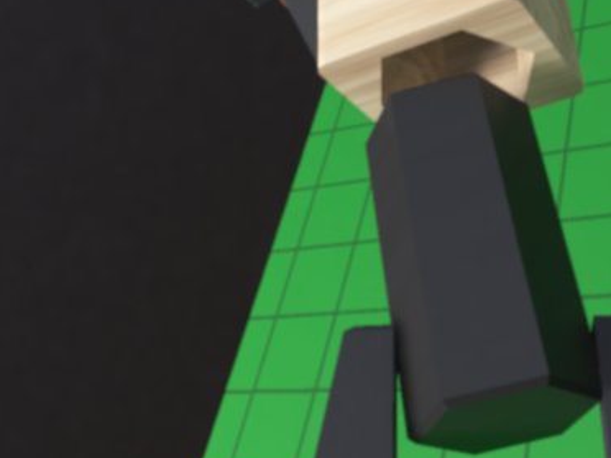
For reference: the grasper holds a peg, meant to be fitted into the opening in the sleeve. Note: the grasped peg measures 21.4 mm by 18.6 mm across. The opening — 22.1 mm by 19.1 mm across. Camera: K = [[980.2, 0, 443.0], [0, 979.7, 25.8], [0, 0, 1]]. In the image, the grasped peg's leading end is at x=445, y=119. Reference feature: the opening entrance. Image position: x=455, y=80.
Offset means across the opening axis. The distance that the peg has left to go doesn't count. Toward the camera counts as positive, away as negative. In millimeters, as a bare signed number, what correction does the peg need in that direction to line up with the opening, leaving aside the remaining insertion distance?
2.4
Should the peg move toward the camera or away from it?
toward
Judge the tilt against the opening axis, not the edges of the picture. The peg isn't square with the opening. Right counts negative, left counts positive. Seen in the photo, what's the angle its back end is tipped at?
-5.8°
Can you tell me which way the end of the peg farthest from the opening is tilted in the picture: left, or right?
Right
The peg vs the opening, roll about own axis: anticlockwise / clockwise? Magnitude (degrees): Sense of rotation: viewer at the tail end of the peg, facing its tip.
clockwise, 16.9°
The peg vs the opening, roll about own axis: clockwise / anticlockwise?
clockwise
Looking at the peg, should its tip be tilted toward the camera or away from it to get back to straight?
toward
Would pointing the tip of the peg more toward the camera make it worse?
No
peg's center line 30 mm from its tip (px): x=492, y=345
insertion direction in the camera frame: [-0.07, -0.80, 0.59]
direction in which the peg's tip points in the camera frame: [-0.17, -0.76, 0.63]
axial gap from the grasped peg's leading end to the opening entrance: 4.2 mm
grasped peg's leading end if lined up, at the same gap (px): x=458, y=108
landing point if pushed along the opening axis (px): x=443, y=91
